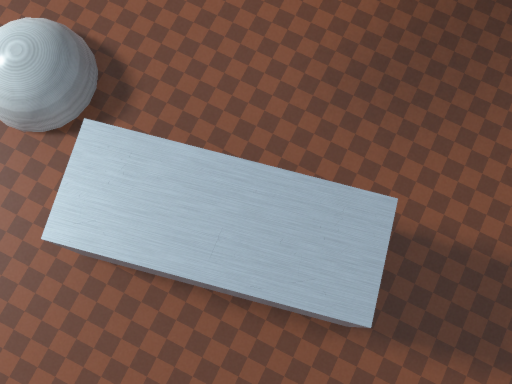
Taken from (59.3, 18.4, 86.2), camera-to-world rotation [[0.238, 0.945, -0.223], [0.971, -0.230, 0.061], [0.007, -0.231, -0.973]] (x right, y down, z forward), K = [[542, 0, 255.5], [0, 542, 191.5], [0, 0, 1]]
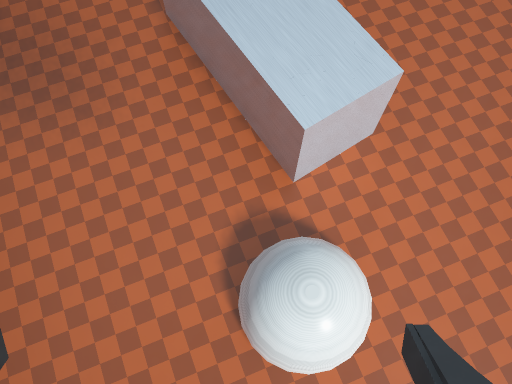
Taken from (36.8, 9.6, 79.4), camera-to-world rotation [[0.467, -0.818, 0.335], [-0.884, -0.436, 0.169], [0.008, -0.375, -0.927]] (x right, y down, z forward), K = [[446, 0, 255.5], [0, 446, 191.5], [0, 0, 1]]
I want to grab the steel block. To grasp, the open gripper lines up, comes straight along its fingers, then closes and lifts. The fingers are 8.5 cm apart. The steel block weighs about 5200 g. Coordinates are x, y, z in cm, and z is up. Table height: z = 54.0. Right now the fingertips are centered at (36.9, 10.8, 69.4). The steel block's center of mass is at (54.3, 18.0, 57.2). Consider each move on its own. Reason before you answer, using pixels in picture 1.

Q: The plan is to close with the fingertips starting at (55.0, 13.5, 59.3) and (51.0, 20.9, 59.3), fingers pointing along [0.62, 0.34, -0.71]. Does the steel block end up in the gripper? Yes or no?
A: Open fingertips: (135, 258) and (262, 148)
Their height above the table: 5.3 cm
Way in: a finger hits the steel block at (108, 231).
Answer: No

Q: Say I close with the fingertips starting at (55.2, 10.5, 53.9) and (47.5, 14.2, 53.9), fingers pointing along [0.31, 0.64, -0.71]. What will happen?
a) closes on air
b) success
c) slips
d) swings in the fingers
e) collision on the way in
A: Open fingertips: (106, 283) and (143, 148)
Their height above the table: -0.1 cm
Way in: a finger hits the table at (133, 145).
Answer: e
